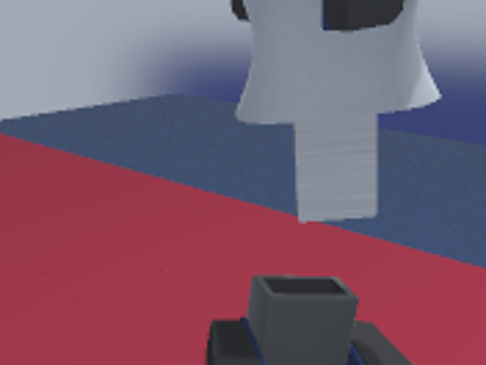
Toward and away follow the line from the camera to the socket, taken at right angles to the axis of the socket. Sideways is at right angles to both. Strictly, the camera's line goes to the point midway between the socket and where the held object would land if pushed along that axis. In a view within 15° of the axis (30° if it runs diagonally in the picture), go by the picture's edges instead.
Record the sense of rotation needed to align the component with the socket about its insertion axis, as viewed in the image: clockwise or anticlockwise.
anticlockwise
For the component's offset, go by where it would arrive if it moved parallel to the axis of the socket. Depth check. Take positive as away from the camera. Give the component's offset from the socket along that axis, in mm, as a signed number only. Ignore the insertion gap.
-6
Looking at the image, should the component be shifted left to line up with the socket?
Yes
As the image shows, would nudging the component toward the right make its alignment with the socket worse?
Yes
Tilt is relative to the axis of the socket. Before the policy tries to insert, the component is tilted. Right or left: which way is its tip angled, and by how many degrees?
Right, 10 degrees
